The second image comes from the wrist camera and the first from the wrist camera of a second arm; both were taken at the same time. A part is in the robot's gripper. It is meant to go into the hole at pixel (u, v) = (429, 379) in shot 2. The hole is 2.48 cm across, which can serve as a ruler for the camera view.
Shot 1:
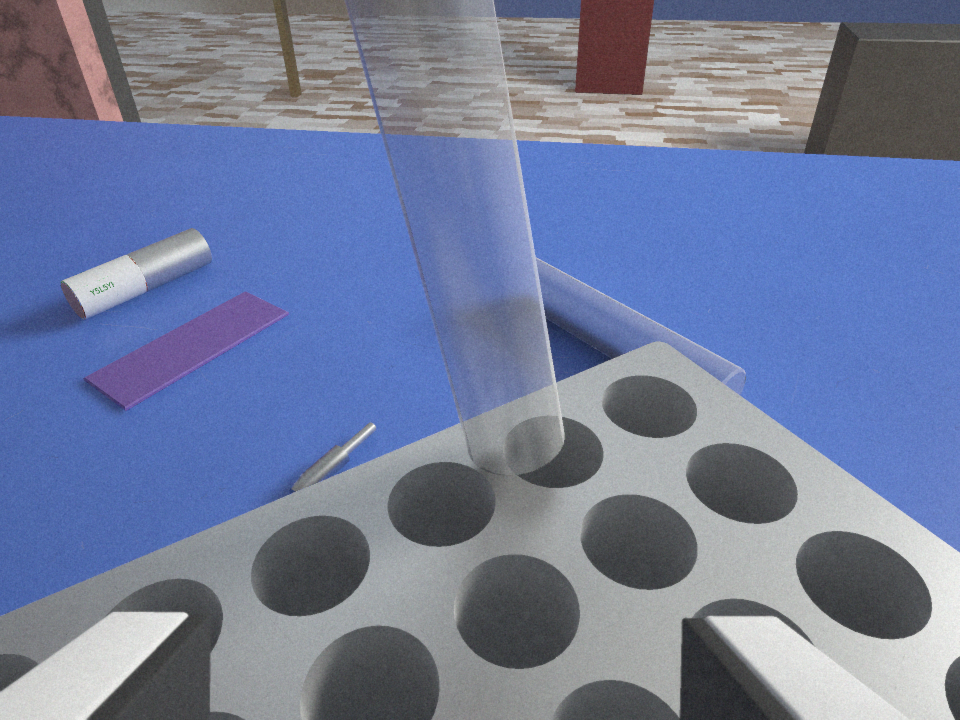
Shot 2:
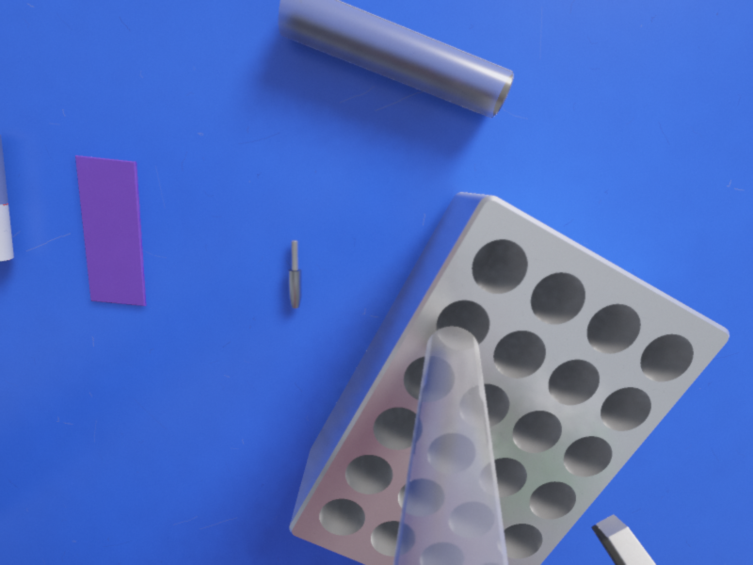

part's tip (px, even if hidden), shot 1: [516, 443]
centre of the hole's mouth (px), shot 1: [441, 501]
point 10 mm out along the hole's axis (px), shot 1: [439, 471]
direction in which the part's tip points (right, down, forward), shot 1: [0.20, 0.81, 0.55]
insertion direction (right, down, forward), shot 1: [0.02, 0.79, 0.61]
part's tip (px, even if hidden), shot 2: [452, 349]
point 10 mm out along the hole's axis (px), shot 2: [431, 390]
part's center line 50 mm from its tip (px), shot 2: [451, 418]
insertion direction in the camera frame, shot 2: [0.00, -0.27, 0.96]
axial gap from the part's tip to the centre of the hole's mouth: 0.7 cm
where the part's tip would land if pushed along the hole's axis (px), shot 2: [449, 342]
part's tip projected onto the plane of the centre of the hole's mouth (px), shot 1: [515, 463]
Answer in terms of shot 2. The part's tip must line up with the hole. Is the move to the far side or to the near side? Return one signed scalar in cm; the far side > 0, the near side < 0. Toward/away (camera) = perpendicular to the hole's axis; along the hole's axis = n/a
1.5
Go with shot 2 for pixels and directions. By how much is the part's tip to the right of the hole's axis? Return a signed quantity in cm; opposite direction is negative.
1.5
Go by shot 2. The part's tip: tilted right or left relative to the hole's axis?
right
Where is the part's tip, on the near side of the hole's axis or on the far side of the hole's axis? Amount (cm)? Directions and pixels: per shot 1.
far side, 1.1 cm
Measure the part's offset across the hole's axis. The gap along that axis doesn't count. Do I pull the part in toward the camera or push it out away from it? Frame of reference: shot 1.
Pull it in toward the camera, 11 mm.
